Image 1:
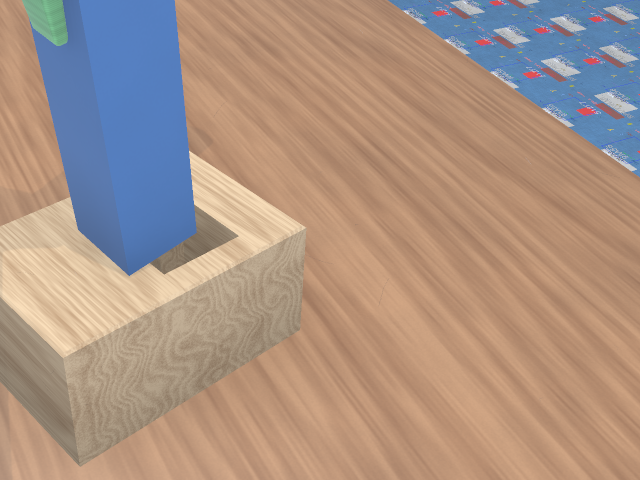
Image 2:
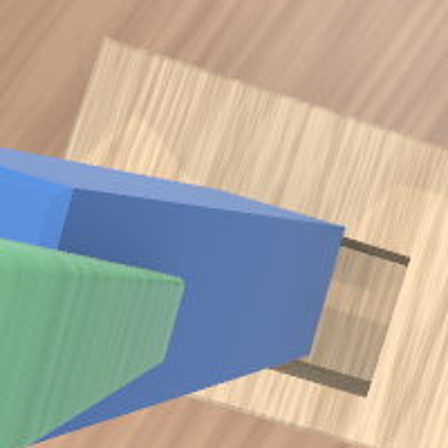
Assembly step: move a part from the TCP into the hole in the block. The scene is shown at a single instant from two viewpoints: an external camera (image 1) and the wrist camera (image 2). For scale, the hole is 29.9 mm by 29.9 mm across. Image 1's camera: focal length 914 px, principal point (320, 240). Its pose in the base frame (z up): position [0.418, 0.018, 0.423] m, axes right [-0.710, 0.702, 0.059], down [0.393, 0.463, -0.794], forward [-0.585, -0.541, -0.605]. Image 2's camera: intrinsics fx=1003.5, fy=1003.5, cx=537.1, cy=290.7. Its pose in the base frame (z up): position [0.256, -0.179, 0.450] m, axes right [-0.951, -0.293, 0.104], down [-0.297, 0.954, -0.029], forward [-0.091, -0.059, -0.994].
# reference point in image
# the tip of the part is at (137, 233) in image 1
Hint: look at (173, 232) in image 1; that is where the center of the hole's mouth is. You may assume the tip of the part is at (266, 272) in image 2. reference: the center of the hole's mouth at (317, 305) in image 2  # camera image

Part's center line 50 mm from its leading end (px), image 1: (117, 109)
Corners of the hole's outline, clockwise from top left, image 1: (107, 229), (181, 195), (239, 236), (164, 274)
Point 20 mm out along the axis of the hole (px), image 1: (171, 181)
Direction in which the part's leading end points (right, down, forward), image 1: [-0.03, 0.68, 0.73]
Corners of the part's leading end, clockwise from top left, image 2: (225, 197), (339, 231), (307, 346), (193, 312)
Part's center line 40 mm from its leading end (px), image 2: (184, 274)
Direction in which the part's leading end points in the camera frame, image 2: [0.06, -0.03, 1.00]
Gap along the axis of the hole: 3.0 mm
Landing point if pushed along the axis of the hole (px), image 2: (268, 272)
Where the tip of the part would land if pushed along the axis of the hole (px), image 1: (138, 241)
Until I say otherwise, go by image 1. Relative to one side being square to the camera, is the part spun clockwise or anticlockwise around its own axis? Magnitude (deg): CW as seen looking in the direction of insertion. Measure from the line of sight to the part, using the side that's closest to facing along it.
Anticlockwise, 30.8°
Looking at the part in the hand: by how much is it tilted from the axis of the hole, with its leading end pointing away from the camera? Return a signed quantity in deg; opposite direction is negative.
9.3
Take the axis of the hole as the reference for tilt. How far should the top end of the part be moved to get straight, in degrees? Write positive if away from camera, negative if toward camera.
+9.3°
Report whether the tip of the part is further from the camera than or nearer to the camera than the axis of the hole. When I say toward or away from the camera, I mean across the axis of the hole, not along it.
Nearer
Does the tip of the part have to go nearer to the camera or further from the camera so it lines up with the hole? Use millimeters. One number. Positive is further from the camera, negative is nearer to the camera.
3.5
